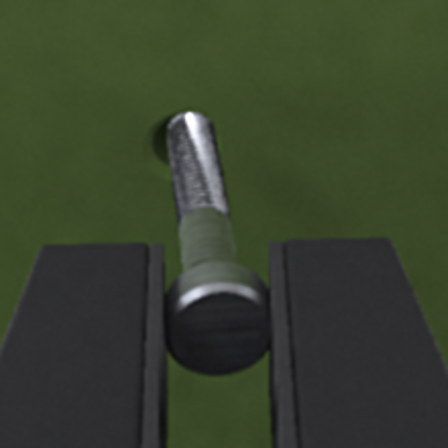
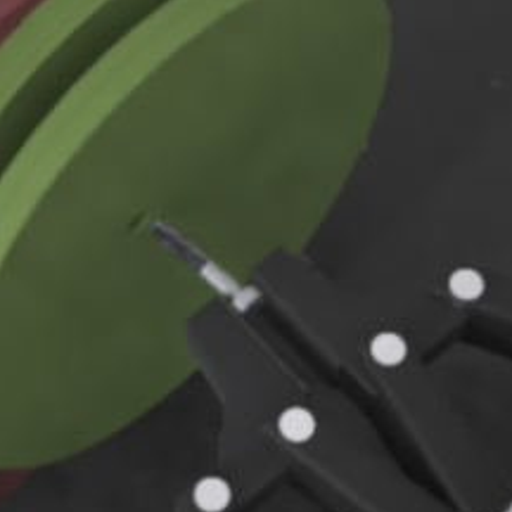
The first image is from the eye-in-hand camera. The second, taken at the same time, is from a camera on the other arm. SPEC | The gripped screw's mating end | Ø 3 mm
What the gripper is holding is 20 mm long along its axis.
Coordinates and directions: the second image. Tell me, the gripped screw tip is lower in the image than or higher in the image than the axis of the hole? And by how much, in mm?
higher, 1.4 mm
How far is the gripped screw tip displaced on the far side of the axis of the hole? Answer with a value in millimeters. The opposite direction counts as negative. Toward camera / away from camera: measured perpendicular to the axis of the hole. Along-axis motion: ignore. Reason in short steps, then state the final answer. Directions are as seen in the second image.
The second image: tip at (157, 225), hole at (139, 222)
The first image: tip at (190, 132), hole at (181, 147)
Let g be the gap along the axis, d the offset away from the second image's camera, and s the offset downward in the second image
s ≈ -1.4 mm
In the second image it looks 2.4 mm out along the axis: 0.91 g + 0.42 d = 2.4
In the first image it looks -0.8 mm out along the axis: 0.51 g + 0.84 d + 0.19 s = -0.8
Solving: g = 4.1 mm, d = -3.1 mm
Answer: -3.1
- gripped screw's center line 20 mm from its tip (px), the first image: (220, 333)
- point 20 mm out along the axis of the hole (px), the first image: (210, 339)
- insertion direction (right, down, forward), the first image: [-0.11, -0.36, 0.93]
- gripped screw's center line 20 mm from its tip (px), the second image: (253, 309)
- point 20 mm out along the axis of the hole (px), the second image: (232, 303)
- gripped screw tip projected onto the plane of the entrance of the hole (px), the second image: (138, 209)
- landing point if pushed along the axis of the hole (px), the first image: (185, 100)
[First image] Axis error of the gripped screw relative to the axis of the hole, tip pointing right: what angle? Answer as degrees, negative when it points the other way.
0
